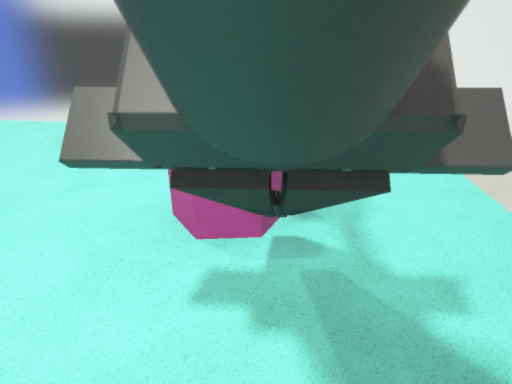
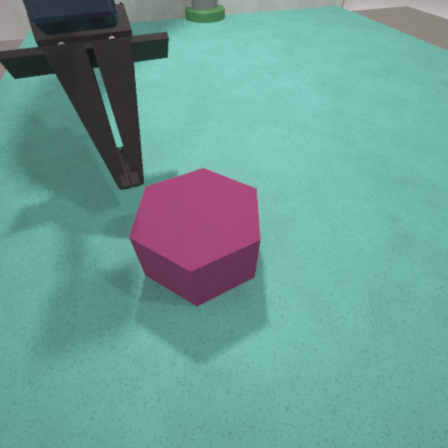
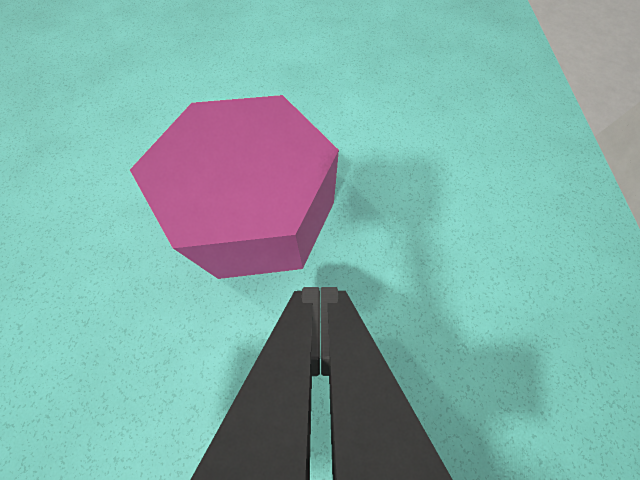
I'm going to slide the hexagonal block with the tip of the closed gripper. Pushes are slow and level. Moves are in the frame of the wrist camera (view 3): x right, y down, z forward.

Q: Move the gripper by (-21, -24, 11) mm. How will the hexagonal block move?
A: It slides along with almost no turn.

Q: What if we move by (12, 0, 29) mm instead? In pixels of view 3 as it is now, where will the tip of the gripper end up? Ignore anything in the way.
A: (344, 281)

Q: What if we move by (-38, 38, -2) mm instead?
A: (215, 398)

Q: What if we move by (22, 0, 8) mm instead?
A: (372, 290)

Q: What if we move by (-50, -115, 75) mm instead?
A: (245, 102)
